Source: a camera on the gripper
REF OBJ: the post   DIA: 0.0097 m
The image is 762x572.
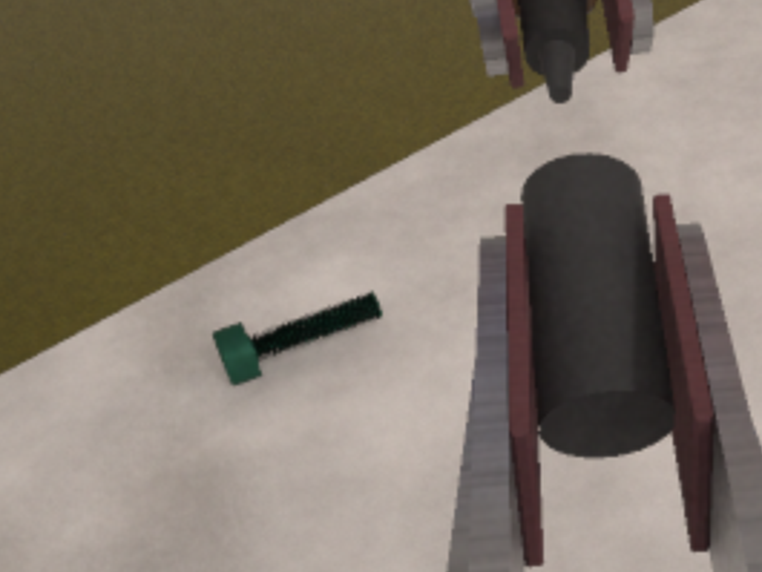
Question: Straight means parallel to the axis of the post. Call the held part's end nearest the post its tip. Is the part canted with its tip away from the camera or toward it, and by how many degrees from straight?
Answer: Tip toward the camera, 2.0°

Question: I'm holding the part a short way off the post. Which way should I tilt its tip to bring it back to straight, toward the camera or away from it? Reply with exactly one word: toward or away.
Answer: away

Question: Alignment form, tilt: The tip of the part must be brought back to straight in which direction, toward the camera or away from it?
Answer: The tip must be brought back 2.0° away from the camera.

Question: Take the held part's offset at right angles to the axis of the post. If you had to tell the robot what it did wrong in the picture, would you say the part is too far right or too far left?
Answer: I'd say it's too far right.

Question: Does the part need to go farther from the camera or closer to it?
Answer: Closer to the camera, by 1.5 mm.
